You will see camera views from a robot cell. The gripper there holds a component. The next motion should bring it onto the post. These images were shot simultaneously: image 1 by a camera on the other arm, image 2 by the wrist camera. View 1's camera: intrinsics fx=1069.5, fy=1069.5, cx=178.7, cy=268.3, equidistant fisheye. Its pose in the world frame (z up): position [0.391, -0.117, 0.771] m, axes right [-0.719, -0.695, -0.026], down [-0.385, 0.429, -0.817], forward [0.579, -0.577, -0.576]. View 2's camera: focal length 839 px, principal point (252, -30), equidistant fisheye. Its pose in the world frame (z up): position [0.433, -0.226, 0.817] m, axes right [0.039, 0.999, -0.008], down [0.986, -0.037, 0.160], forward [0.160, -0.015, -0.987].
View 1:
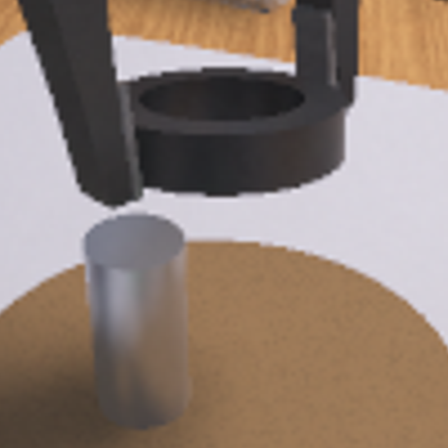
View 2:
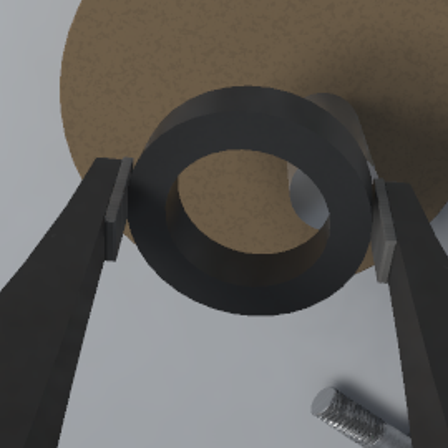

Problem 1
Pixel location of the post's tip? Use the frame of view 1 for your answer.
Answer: (134, 240)
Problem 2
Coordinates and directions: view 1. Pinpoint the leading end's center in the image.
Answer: (222, 153)
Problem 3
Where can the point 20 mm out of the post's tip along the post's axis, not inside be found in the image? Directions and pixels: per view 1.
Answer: (127, 131)
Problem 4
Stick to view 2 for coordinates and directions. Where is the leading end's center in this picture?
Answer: (254, 191)
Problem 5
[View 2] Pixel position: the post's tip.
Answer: (334, 191)
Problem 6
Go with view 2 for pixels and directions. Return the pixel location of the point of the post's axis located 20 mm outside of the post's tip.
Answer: (345, 241)
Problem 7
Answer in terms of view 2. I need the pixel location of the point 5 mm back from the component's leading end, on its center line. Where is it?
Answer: (250, 207)
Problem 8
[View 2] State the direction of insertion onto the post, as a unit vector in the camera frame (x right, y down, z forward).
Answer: [0.01, -0.16, 0.99]
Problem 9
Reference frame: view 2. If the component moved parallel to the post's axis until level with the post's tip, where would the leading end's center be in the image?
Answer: (255, 162)
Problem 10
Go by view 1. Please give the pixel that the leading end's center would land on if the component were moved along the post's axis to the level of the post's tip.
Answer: (222, 219)
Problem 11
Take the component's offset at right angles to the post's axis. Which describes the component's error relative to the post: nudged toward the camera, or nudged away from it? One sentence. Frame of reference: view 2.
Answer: It's nudged toward the camera.
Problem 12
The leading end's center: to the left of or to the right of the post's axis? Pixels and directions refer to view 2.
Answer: Left
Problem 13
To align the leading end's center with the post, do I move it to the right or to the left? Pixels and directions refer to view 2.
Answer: Right
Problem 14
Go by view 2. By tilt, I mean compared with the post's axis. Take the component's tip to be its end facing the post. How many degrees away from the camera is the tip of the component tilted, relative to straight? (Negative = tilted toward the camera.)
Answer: -6.7°
